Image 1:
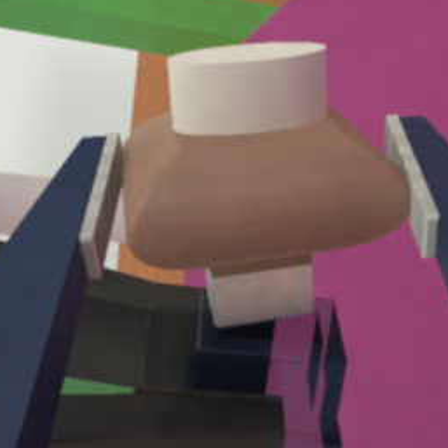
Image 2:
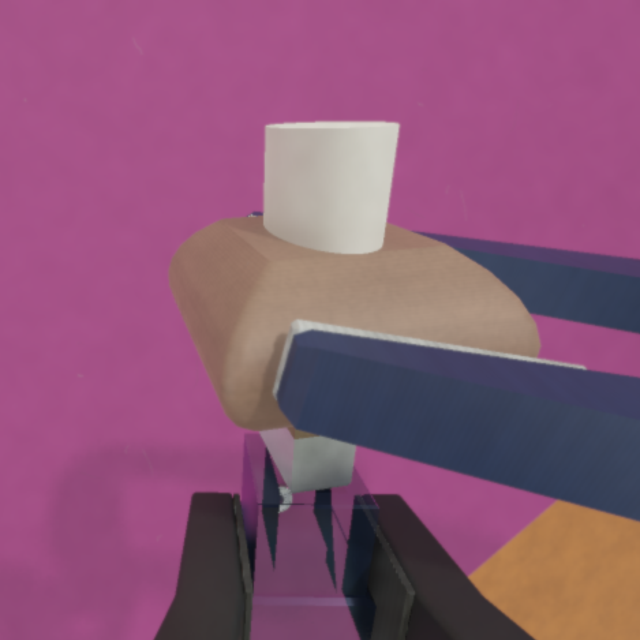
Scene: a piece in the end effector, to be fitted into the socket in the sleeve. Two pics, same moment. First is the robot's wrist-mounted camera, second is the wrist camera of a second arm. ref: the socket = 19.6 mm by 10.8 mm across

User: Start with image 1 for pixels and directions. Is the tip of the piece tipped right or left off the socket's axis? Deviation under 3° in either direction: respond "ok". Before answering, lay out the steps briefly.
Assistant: Tip at (259, 306)
50 mm back along its center line: (248, 55)
If it were straight, that would be at (291, 60)
The difference has a component of 43.5 px left
At about 5.79 px/mm, that's 43.5 / 5.79 = 7.5 mm
Its rear end leans asin(7.5 / 50) = 9° that way, so its tip points right
Final answer: right
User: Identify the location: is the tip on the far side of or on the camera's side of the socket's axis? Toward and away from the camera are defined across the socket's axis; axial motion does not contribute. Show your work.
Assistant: Image 1: tip at (259, 306), socket at (270, 322)
Image 2: tip at (300, 457), socket at (302, 464)
Let g be the gap along the axis, d the offset away from image 1's camera, and s the offset to the right in image 1
s ≈ -2.5 mm
In image 1 it looks 2.5 mm out along the axis: 0.8 g + 0.6 d + 0.01 s = 2.5
In image 2 it looks -0.5 mm across the axis (right is positive): -0.99 d - 0.11 s = -0.5
Solving: g = 2.6 mm, d = 0.8 mm
Final answer: far side
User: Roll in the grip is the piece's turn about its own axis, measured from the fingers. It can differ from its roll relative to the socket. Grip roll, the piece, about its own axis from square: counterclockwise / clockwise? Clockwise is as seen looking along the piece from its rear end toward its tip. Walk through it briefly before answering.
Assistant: Across its tip, its midline runs from (214, 313) to (303, 300)
Square in the fingers, that would run from (213, 309) to (305, 304)
So it's rolled about 10° counterclockwise
Final answer: counterclockwise
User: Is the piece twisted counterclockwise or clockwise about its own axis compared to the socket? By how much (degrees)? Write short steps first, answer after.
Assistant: Across its tip, its midline runs from (214, 313) to (303, 300)
Matched to the socket, that would run from (213, 309) to (305, 304)
So it's rolled about 10° counterclockwise
Final answer: counterclockwise, 10°
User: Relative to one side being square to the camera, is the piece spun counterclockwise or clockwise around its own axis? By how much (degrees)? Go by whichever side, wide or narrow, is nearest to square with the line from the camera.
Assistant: counterclockwise, 10°
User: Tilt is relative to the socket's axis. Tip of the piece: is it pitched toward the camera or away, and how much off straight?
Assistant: Toward, 2°
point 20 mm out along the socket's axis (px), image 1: (282, 231)
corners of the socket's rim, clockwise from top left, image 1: (220, 301), (317, 308), (323, 344), (219, 336)
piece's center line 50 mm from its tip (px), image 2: (324, 130)
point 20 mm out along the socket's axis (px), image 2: (313, 356)
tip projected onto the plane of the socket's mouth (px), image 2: (299, 470)
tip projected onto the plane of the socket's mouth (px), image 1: (258, 317)
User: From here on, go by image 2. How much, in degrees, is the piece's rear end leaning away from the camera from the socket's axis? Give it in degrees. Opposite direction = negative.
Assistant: -9
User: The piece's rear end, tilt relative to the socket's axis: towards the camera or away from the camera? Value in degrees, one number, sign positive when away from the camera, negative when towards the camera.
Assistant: -9
